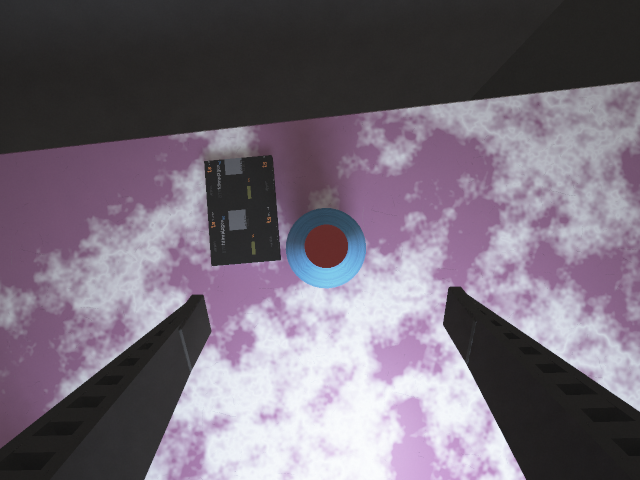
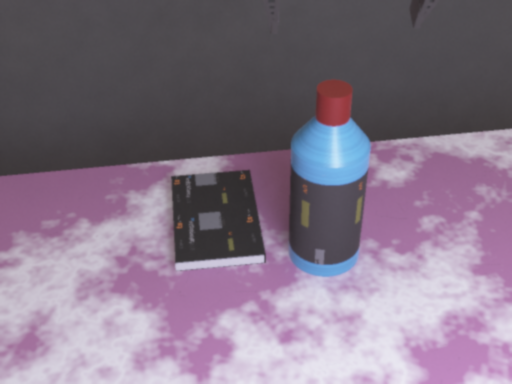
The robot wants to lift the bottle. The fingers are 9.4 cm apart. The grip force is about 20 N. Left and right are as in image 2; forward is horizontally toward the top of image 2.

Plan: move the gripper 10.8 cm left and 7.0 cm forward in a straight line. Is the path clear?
Yes
